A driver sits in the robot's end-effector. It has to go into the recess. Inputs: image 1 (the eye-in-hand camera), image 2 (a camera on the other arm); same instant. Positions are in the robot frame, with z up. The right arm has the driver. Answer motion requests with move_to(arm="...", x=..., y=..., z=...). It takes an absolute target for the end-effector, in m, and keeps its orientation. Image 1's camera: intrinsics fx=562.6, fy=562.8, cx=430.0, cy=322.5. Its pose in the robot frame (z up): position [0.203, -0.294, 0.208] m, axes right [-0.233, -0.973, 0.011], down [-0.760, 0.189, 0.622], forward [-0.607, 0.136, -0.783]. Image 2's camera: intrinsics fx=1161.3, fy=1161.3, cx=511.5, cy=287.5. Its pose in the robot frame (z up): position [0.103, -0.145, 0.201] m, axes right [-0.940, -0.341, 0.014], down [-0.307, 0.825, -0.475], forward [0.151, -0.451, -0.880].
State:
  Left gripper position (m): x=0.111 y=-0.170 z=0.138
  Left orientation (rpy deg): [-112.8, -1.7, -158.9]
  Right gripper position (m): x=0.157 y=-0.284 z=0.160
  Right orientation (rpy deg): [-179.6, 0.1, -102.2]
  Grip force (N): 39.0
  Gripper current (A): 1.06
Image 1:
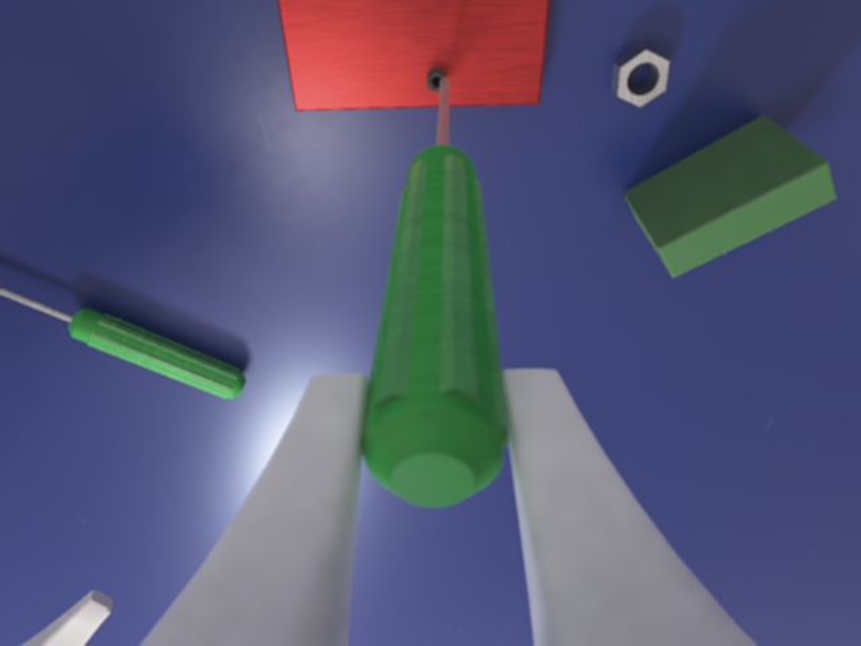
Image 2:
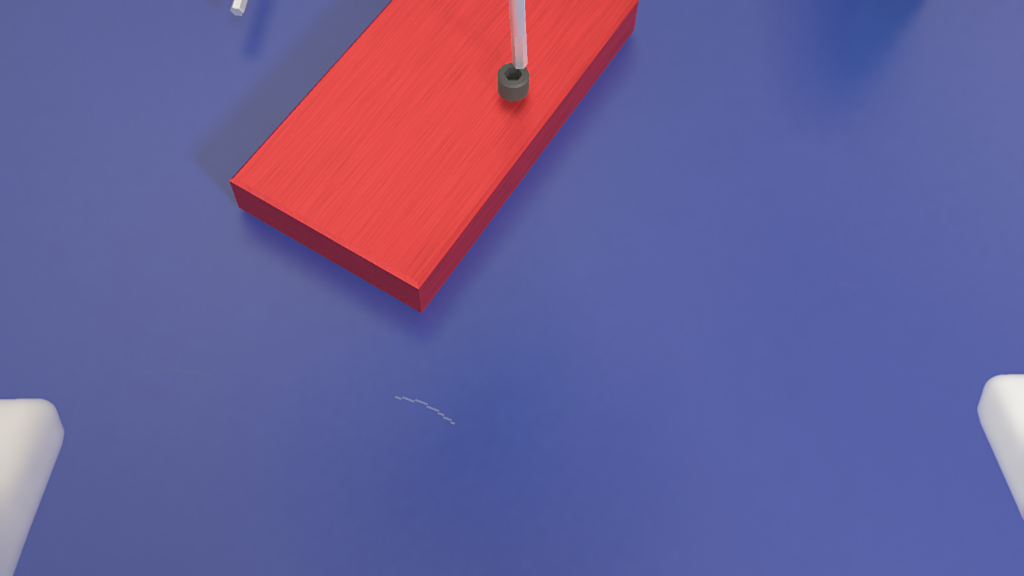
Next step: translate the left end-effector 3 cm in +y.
move_to(arm="left", x=0.111, y=-0.140, z=0.138)
